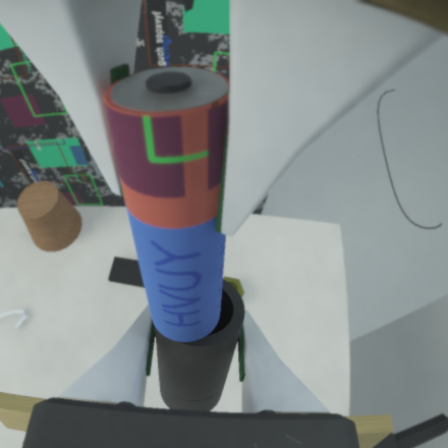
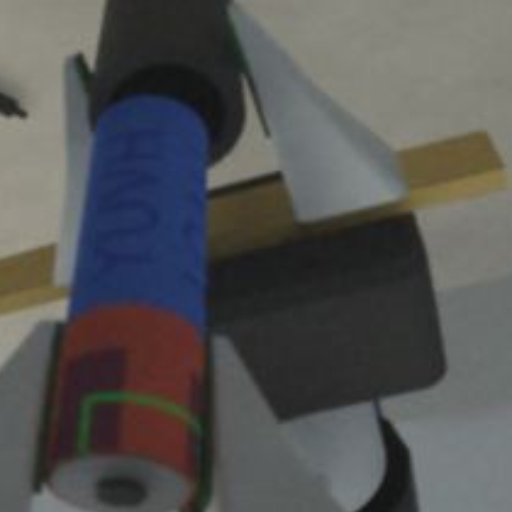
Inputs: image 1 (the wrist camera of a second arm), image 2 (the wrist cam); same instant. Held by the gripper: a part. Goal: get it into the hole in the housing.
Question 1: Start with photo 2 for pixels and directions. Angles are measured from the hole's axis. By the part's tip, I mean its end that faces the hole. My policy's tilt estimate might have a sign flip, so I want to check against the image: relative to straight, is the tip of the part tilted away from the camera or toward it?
The tip is tilted toward the camera.

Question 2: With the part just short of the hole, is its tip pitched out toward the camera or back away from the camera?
Out toward the camera

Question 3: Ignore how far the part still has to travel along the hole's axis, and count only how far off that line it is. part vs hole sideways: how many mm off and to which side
2.7 mm, left

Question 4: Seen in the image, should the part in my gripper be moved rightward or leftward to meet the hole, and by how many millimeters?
Rightward, 2.7 mm

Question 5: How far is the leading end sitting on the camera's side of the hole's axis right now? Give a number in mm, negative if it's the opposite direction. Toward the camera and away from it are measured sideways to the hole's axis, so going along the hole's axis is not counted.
-4.6

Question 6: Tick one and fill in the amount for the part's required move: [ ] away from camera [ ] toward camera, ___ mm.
Toward camera, 4.6 mm
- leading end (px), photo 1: [185, 311]
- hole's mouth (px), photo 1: [199, 306]
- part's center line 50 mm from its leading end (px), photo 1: [175, 179]
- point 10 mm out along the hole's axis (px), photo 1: [201, 286]
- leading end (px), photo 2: [151, 138]
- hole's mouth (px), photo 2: [166, 114]
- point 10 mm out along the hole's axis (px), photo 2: [165, 146]
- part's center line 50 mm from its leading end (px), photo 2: [131, 364]
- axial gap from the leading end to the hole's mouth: 1.2 mm
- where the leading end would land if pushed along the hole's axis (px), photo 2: [151, 134]
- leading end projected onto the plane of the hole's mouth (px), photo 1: [185, 314]

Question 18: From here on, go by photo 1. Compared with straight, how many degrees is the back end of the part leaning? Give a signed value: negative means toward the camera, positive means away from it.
-6°
